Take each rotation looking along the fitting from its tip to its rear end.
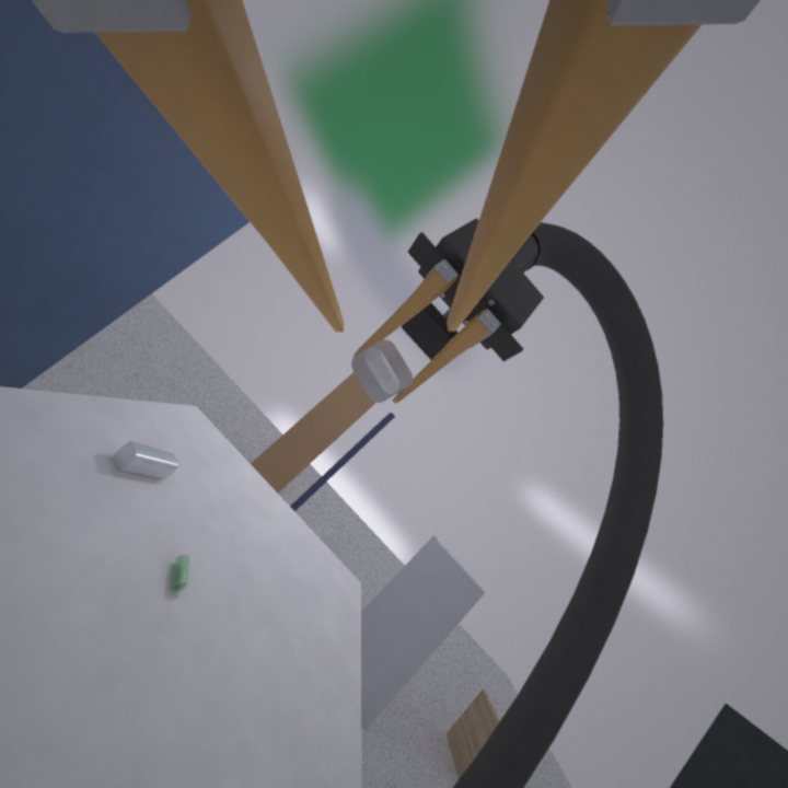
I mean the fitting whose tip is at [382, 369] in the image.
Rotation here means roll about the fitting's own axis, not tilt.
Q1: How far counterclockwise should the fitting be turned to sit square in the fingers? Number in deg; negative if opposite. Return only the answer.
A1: 11
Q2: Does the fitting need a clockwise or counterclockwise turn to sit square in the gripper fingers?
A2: counterclockwise
